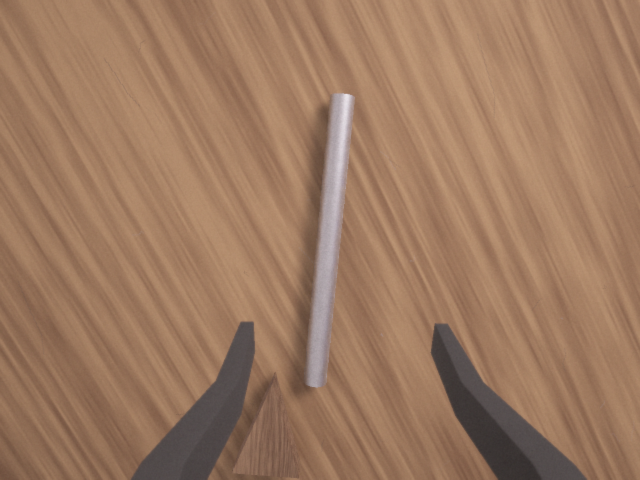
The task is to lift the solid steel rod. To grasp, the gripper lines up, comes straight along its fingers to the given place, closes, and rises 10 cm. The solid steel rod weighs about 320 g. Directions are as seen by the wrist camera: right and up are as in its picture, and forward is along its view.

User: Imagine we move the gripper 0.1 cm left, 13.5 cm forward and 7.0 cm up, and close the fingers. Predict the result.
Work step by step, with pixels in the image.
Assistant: Open fingertips: [284, 186] and [378, 188]
Their height above the table: 0.9 cm
Way in: clear.
The fingers overlap it by 0.9 cm from their tips.
Width at the pads: 1.6 cm
Once gripped, the pads press on it about 10° from head-on.
Weight: about 320 g
Center of mass: [328, 245]
The pads can hold that.
Answer: It's held firmly, and lifts cleanly.
